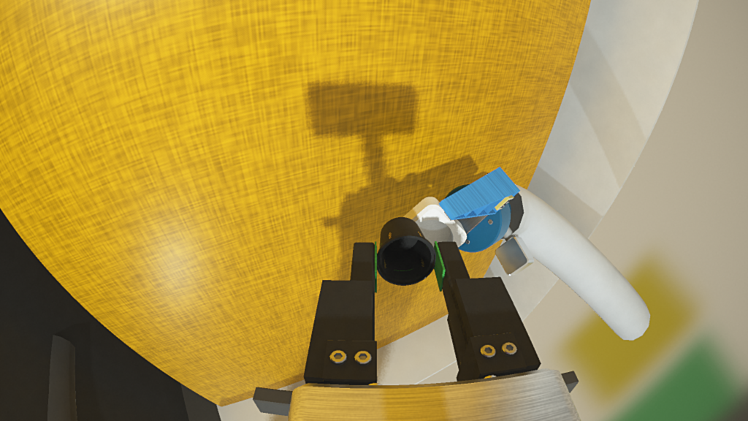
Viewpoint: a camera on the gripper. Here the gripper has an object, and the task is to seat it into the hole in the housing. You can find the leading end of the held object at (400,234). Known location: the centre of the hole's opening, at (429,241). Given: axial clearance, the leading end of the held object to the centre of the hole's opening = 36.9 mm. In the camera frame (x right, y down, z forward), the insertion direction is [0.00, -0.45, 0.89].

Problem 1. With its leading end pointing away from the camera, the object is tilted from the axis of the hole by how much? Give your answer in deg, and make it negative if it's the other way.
0
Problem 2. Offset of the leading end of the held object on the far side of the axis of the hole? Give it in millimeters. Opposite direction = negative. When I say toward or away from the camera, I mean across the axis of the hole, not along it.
-34
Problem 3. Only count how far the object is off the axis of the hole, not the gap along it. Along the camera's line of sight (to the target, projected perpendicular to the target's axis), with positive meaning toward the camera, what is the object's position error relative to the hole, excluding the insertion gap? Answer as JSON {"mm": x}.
{"mm": 34}
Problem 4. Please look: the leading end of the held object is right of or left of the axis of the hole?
Left
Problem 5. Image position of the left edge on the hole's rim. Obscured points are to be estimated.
(405,246)
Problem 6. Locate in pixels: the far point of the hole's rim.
(432,260)
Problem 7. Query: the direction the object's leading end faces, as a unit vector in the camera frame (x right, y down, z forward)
[-0.04, -0.44, 0.90]
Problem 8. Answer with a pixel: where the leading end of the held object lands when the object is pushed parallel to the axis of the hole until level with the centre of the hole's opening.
(396,208)
